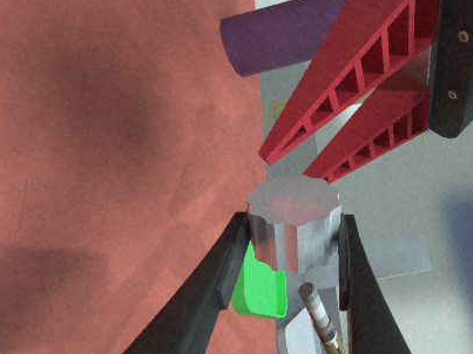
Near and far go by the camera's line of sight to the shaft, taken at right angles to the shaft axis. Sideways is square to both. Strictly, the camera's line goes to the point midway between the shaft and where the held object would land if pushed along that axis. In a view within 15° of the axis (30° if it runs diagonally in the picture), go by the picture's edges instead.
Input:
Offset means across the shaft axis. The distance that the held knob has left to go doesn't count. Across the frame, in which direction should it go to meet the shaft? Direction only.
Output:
left

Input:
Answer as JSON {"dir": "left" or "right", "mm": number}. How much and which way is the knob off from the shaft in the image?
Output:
{"dir": "right", "mm": 4.2}

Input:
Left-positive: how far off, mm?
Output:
-4.2 mm

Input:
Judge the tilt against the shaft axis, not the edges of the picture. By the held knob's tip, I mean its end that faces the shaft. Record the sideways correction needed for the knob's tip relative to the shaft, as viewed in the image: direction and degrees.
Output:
Right, 16.0°

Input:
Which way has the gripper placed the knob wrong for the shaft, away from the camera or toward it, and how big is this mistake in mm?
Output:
Toward the camera, 2.2 mm.
